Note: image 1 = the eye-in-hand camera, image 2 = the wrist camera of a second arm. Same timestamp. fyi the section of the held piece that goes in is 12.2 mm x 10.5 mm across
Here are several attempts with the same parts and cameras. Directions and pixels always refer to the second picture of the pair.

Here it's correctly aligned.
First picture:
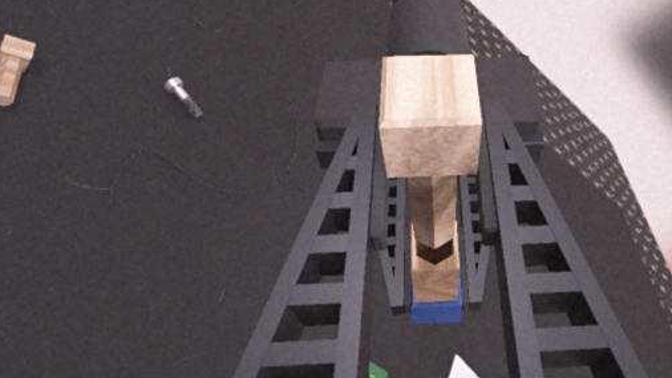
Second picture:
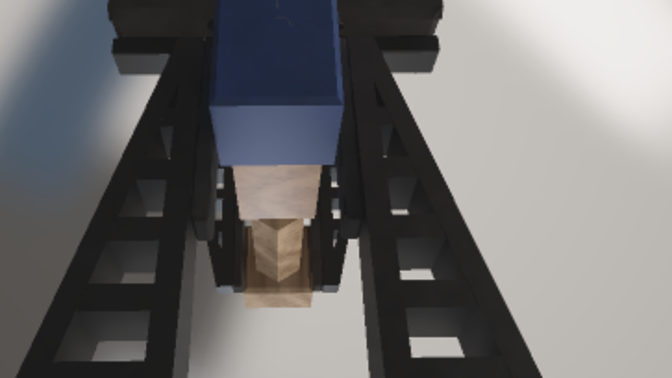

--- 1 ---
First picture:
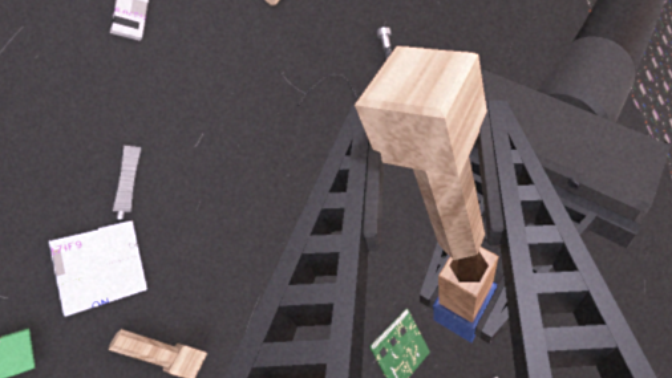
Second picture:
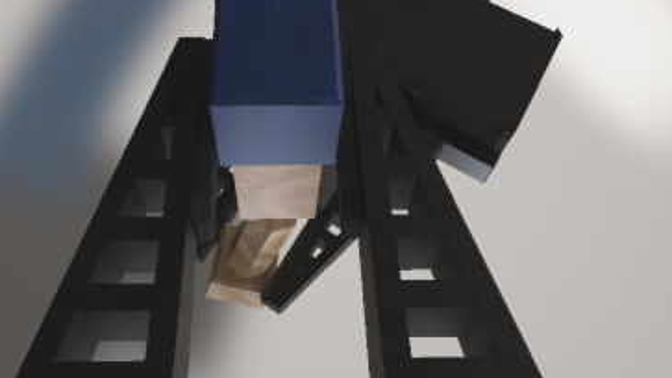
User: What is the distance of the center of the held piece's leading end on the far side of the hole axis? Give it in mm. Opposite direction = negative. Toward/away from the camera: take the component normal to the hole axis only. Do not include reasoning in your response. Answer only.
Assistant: 6
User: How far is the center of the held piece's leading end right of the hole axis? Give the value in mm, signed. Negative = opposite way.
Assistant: 0
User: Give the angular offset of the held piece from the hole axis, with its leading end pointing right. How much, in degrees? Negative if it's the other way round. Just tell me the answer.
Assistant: 12
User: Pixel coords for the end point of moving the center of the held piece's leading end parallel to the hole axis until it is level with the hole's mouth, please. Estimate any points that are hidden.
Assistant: (274, 152)
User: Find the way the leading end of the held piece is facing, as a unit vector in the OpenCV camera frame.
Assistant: [0.21, -0.53, -0.82]
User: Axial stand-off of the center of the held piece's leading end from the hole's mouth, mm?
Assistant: 29 mm

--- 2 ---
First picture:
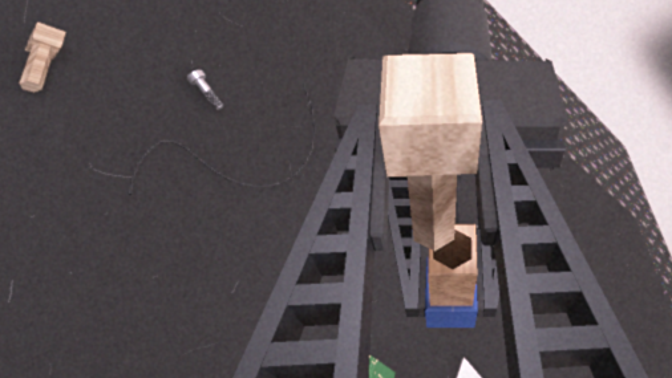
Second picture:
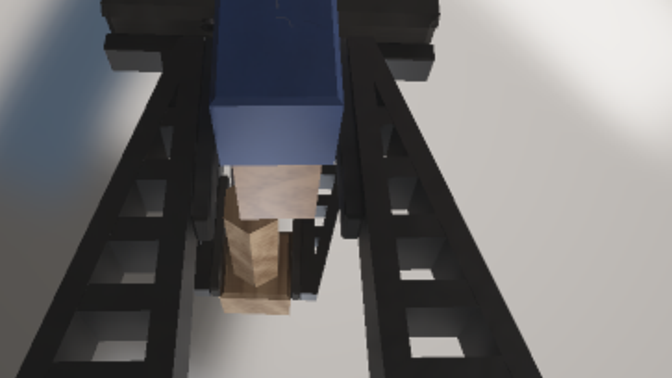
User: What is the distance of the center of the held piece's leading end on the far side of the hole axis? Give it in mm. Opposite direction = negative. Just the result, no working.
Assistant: -1
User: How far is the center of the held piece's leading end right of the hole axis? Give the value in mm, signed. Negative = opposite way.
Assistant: -5
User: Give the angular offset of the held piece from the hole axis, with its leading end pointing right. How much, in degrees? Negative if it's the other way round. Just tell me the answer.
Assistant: 0
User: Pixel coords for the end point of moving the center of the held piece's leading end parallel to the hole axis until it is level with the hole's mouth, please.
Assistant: (249, 185)
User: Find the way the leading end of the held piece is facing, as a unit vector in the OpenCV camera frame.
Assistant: [0.01, -0.54, -0.84]
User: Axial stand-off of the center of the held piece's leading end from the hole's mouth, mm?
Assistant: 9 mm
